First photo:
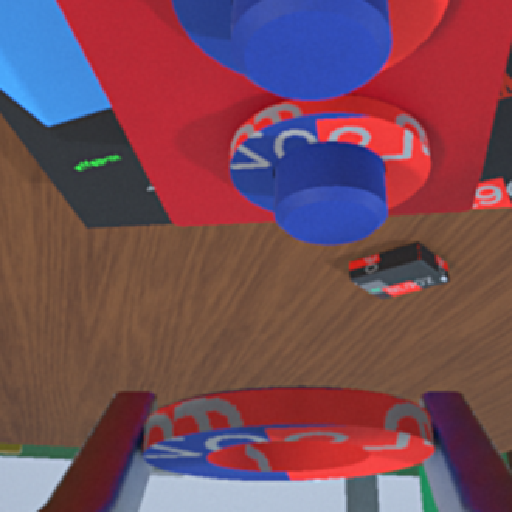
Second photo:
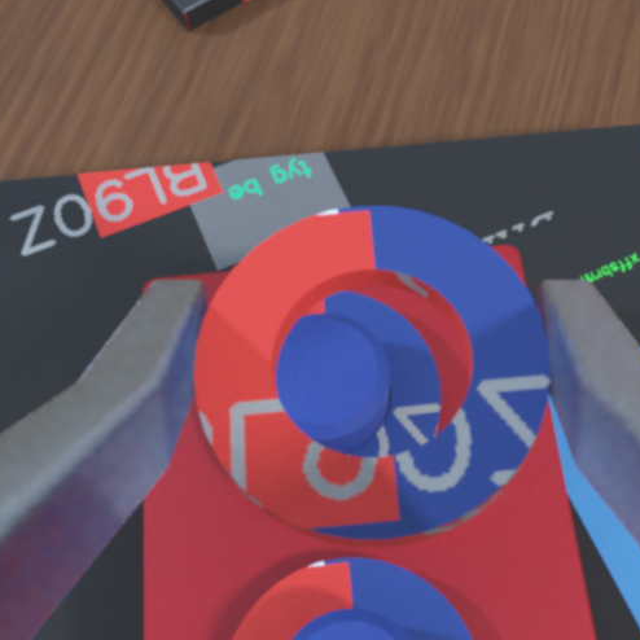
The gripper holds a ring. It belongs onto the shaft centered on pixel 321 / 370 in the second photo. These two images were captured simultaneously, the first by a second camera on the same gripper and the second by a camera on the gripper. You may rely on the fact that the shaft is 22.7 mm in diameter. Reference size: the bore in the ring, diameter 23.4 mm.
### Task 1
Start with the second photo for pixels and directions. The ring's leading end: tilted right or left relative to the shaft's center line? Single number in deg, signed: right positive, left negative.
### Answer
1

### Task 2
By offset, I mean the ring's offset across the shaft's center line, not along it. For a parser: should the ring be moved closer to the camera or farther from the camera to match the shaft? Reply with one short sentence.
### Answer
It should be moved farther from the camera.

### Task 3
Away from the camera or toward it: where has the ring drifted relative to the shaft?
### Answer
Toward it
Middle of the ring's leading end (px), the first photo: (288, 424)
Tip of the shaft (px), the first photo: (331, 224)
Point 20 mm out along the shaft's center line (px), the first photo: (334, 320)
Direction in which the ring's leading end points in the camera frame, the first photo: [-0.02, -0.85, 0.53]
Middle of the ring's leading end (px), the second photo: (372, 373)
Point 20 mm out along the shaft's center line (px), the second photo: (315, 321)
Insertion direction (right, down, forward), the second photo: [-0.01, 0.45, 0.89]
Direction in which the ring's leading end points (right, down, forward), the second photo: [0.01, 0.45, 0.89]
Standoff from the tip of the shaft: 42.3 mm
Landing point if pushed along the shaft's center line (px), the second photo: (372, 467)
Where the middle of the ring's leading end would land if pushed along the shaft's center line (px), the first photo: (288, 180)
